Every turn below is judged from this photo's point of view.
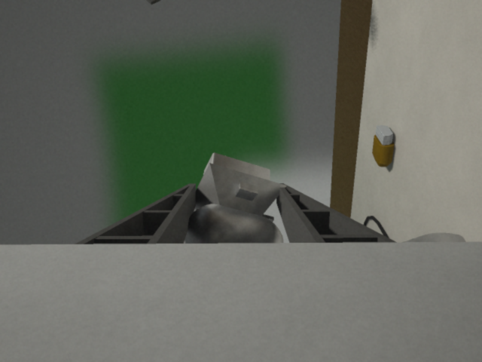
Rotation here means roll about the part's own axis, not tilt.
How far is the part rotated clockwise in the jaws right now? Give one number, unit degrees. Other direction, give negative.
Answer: 21

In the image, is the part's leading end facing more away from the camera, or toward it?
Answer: Away
